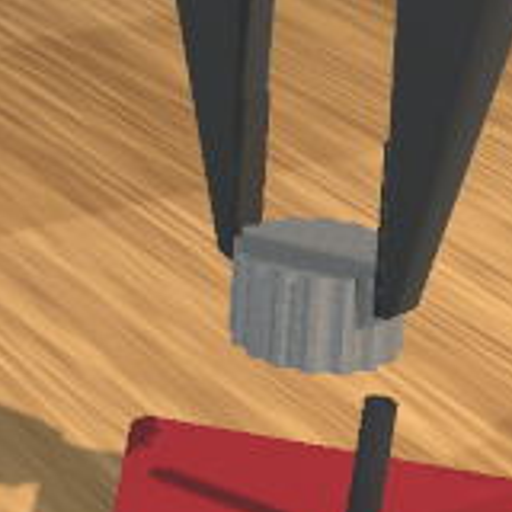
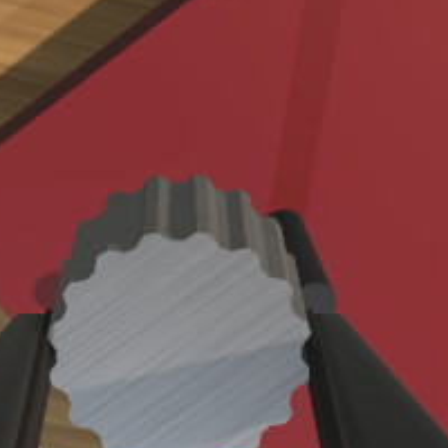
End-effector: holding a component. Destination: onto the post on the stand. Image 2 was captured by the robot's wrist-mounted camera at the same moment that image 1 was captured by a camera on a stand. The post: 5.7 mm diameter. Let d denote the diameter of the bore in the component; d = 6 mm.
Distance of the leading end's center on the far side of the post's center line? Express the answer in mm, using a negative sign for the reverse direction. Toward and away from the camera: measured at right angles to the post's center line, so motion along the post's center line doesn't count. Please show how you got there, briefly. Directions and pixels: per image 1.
Image 1: leading end at x=314, y=339, post at x=380, y=401
Image 2: leading end at x=179, y=285, post at x=315, y=303
Let g be the gap along the axis, d the offset away from image 1's camera, and s the offset to the right in image 1
s ≈ -12.6 mm
In image 1 it looks 8.4 mm out along the axis: 0.91 g + 0.41 d + 0.01 s = 8.4
In image 2 it looks -8.2 mm out along the axis: 0.45 g - 0.87 d - 0.2 s = -8.2
Solving: g = 3.1 mm, d = 13.9 mm
Answer: 13.9
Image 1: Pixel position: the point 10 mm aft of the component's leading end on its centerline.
x=318, y=286
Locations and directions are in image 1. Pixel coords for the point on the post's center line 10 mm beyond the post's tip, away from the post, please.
x=389, y=348
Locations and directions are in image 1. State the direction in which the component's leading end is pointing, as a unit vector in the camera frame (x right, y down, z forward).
[-0.02, 0.97, 0.23]
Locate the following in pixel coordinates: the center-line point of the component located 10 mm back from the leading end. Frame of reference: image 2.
x=179, y=323
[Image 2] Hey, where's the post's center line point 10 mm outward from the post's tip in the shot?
x=329, y=337
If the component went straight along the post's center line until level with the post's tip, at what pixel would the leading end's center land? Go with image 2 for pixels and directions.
x=177, y=275
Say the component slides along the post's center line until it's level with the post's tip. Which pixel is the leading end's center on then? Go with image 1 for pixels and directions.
x=312, y=355
